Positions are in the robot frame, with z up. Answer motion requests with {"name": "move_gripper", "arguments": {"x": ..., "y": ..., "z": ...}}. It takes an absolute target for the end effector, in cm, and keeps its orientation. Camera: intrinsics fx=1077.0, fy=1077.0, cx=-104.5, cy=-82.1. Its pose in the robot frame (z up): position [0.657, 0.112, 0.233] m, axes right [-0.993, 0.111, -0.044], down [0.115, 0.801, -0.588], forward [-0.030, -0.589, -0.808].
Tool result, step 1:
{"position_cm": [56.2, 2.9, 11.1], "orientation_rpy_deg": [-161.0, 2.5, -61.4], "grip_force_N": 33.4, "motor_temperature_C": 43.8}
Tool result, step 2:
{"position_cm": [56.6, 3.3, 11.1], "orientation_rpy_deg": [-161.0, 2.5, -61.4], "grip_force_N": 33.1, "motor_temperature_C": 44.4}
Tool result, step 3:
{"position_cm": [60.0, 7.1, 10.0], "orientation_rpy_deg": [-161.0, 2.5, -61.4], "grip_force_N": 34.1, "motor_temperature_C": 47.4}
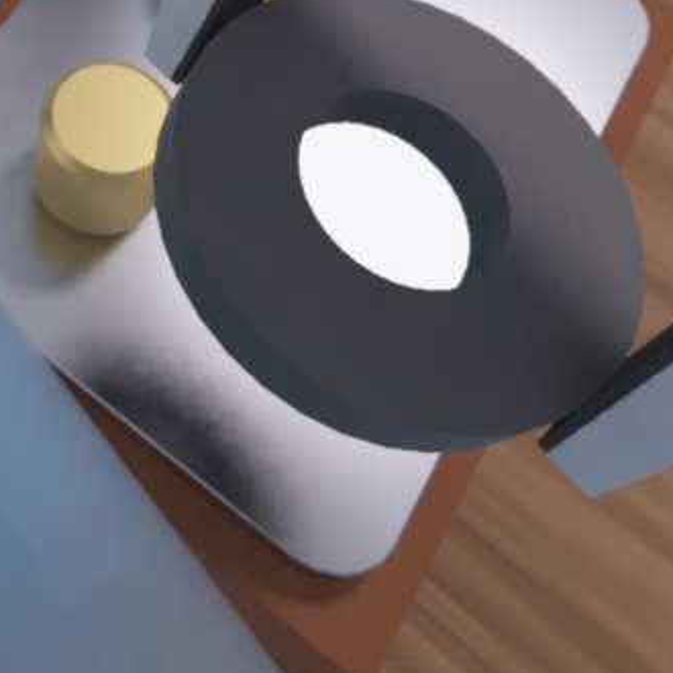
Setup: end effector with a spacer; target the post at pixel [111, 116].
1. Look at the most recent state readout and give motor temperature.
47.4 C

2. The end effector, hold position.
{"name": "move_gripper", "arguments": {"x": 60.0, "y": 7.1, "z": 10.0}}

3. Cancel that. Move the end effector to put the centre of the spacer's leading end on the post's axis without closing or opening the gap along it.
{"name": "move_gripper", "arguments": {"x": 62.0, "y": 3.7, "z": 10.0}}
